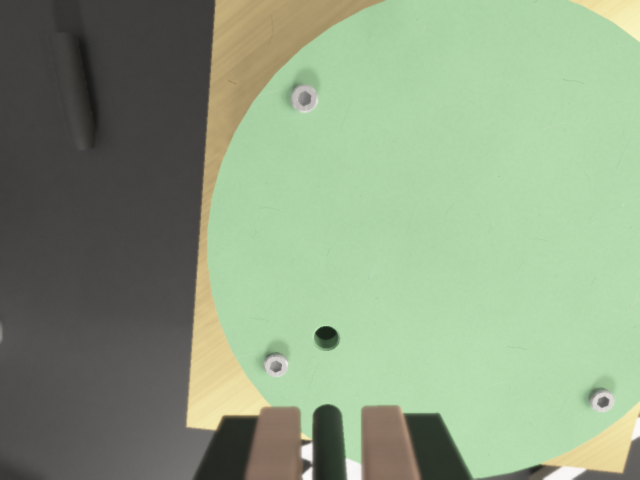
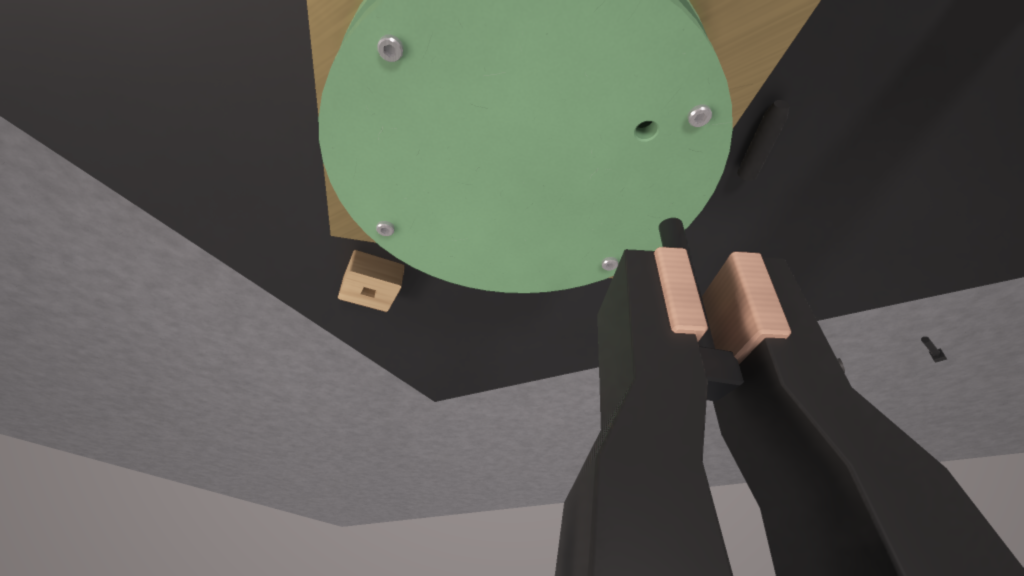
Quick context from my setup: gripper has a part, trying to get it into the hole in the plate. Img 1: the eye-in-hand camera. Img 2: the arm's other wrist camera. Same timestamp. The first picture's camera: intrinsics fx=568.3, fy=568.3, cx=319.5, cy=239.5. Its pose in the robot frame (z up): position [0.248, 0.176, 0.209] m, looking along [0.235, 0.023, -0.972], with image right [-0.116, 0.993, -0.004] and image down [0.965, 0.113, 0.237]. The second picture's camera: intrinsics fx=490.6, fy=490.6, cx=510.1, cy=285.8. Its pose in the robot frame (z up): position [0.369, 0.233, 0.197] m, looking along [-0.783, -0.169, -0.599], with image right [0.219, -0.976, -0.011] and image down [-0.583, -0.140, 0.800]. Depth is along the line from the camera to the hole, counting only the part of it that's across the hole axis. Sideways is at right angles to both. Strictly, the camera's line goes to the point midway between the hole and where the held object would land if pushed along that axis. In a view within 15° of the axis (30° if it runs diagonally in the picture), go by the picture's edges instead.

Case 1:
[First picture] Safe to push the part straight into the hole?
Yes. It's lined up and straight, so guide it straight in.
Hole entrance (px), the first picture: [326, 338]
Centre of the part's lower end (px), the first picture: [327, 417]
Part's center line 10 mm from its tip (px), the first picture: [328, 452]
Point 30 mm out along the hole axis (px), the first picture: [327, 406]
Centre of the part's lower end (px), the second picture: [670, 225]
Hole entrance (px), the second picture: [646, 131]
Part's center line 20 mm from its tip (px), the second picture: [688, 300]
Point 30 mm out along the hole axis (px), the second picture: [667, 212]
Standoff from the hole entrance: 34 mm
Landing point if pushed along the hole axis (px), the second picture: [646, 131]
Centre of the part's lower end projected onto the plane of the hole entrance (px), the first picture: [326, 337]
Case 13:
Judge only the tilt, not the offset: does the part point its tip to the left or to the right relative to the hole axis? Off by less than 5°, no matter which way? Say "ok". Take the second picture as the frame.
ok
